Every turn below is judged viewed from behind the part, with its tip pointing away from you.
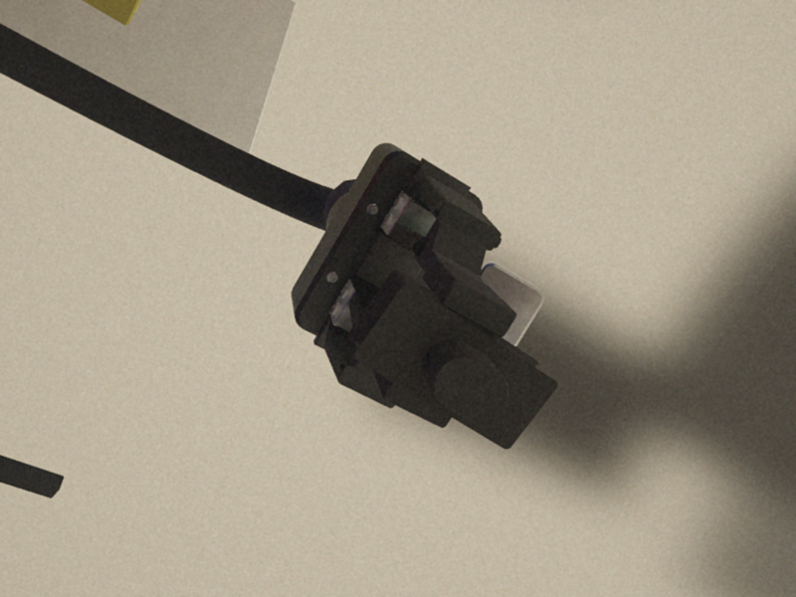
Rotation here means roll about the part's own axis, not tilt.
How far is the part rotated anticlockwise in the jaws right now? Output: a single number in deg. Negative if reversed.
4.3
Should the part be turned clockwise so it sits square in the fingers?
yes
